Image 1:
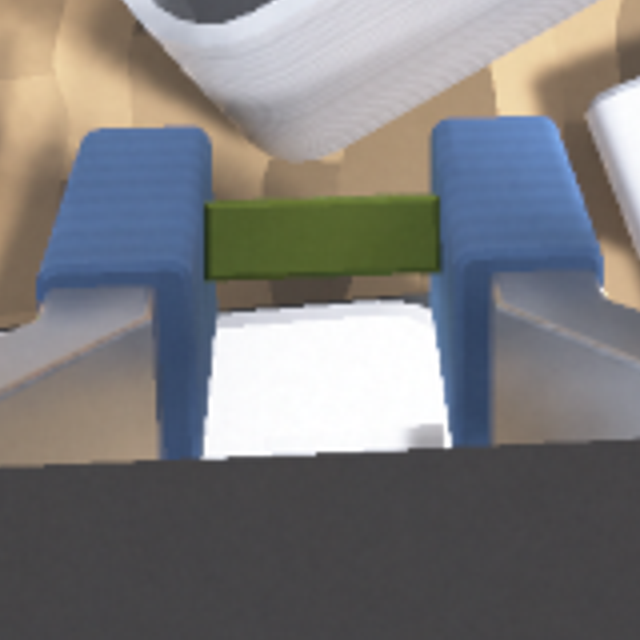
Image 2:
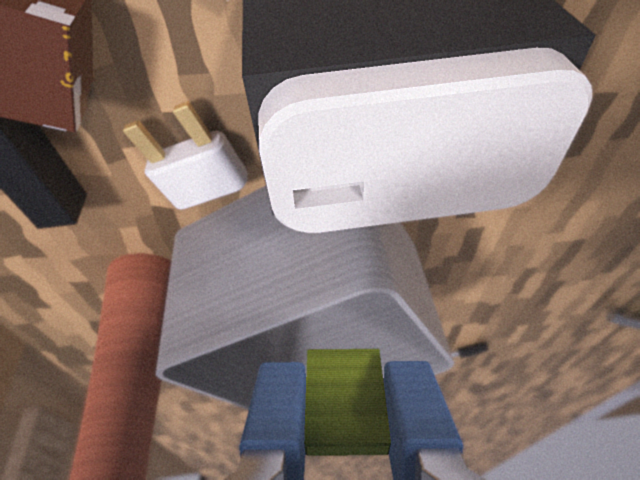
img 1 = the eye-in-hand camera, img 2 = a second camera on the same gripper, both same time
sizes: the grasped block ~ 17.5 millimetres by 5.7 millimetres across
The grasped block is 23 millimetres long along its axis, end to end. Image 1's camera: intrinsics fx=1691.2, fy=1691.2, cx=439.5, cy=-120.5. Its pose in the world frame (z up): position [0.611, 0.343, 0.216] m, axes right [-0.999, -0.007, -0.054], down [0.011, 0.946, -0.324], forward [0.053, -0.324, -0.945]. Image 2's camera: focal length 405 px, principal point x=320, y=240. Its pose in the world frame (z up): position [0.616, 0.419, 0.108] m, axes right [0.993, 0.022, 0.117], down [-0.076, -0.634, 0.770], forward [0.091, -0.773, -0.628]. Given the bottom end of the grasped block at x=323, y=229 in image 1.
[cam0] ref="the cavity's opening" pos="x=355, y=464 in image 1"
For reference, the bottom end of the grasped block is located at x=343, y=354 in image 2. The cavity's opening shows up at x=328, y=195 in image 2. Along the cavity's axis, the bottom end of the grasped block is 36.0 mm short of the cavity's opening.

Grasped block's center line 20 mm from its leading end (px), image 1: x=323, y=237
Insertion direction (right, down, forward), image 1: [0.05, 0.32, 0.94]
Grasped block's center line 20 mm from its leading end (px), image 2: x=346, y=438
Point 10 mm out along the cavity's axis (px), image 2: x=334, y=223
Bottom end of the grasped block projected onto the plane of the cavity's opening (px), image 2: x=324, y=241
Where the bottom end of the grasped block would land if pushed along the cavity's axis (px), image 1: x=363, y=272
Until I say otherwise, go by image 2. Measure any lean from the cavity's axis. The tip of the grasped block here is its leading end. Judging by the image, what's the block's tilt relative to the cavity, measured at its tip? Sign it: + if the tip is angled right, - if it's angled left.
5.7°
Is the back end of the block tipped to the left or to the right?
left
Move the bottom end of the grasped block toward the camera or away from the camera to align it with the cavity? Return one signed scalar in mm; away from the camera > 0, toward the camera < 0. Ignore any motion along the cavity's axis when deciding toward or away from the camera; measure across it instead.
-19
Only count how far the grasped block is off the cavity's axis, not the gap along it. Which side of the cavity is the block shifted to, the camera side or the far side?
The far side, 19 mm.
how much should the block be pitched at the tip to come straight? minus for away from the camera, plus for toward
+9.7°
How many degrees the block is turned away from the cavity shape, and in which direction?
2.4° clockwise
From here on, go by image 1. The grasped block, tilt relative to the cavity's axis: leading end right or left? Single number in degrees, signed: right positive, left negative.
-7.0
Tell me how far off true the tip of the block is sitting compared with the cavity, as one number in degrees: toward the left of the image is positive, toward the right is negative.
7.0°
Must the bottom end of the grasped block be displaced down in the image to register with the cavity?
Yes
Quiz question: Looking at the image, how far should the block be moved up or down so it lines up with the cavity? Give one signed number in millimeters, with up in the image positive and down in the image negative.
-19 mm
